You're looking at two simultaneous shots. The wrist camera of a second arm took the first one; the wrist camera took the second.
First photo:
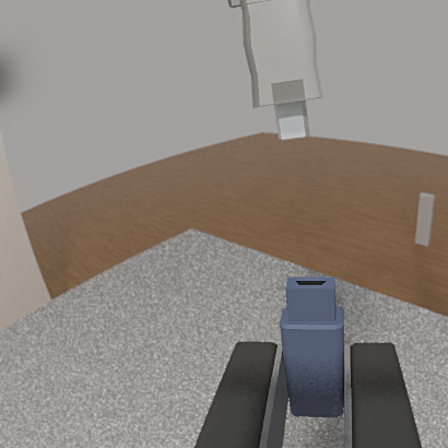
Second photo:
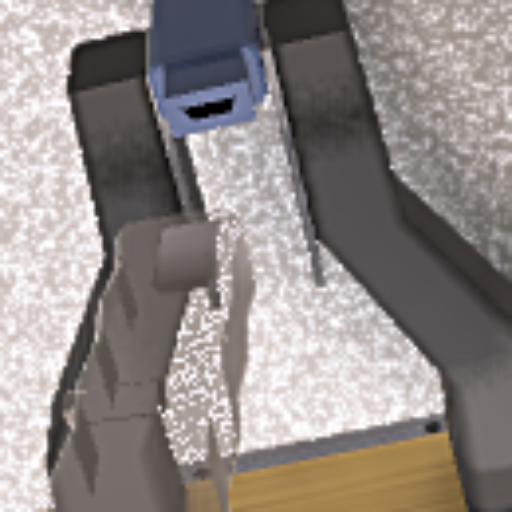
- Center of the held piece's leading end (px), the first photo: (294, 137)
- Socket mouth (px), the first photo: (310, 282)
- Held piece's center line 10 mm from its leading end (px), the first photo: (284, 69)
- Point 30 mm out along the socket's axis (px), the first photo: (304, 92)
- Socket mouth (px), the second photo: (209, 109)
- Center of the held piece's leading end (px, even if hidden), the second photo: (193, 228)
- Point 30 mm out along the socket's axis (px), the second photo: (218, 271)
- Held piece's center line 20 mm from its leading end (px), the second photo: (165, 380)
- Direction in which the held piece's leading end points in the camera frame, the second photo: [0.13, -0.52, 0.84]
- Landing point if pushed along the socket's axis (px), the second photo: (191, 109)
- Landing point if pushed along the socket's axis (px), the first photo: (300, 281)

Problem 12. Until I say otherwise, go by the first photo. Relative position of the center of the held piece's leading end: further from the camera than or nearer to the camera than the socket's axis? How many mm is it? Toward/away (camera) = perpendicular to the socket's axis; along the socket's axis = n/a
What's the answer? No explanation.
0.6 mm further

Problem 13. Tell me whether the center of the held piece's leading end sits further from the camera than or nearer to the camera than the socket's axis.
Further

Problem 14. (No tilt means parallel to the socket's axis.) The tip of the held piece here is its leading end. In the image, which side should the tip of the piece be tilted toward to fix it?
Left

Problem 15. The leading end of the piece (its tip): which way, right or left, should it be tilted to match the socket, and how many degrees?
Left, 6°

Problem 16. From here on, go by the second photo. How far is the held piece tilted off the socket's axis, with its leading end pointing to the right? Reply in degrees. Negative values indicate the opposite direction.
6

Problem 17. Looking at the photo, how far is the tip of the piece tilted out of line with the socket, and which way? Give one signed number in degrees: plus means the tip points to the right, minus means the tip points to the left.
6°

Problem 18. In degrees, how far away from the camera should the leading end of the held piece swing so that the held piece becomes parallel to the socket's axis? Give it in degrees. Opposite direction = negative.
1

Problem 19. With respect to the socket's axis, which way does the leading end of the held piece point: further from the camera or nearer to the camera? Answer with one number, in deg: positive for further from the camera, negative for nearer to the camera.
-1
